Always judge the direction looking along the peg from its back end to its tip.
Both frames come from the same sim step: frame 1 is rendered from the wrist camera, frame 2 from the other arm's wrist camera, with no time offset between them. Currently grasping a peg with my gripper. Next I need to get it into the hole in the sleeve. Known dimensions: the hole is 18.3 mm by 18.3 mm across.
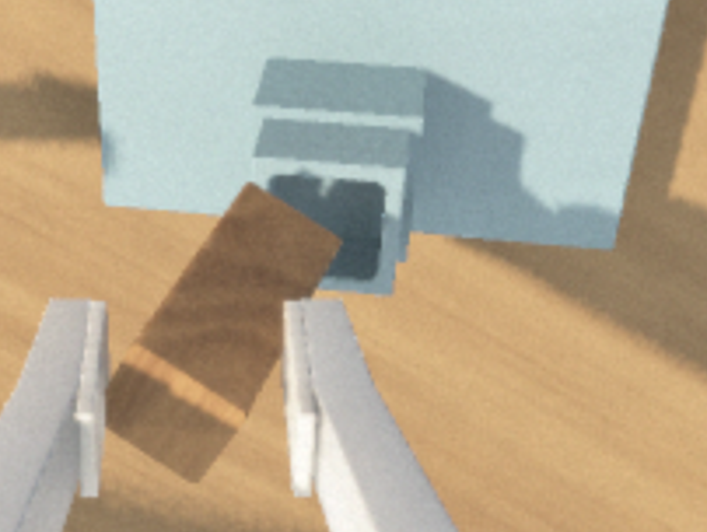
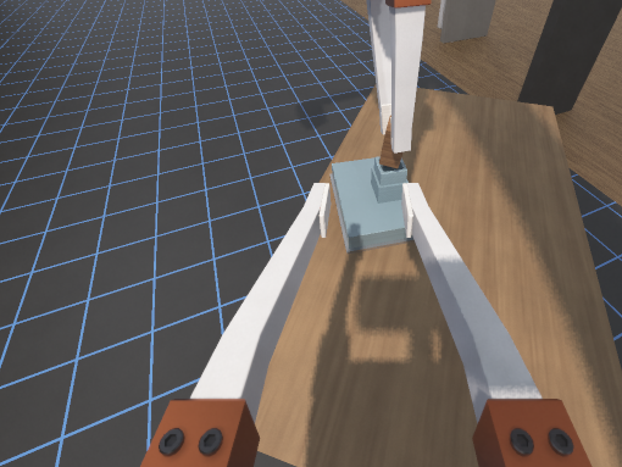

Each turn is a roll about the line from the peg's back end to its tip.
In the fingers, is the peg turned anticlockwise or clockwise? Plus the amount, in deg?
Clockwise, 24.6°

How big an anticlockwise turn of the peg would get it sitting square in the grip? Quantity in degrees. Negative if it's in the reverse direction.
+24.6
